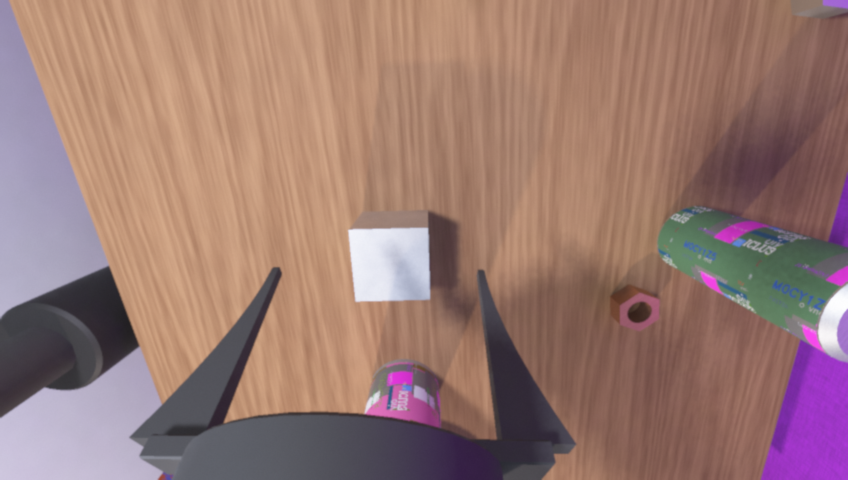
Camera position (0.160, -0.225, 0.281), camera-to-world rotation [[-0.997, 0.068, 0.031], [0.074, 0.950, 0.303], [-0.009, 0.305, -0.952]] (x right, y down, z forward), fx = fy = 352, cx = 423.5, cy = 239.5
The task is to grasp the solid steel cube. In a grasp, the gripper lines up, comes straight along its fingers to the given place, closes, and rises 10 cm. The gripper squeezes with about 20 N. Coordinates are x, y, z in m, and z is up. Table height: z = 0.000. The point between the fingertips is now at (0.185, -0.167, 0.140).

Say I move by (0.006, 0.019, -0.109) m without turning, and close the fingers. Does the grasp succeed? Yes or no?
Yes

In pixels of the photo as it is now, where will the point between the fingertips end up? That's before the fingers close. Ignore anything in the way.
(392, 239)

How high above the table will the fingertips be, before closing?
0.031 m
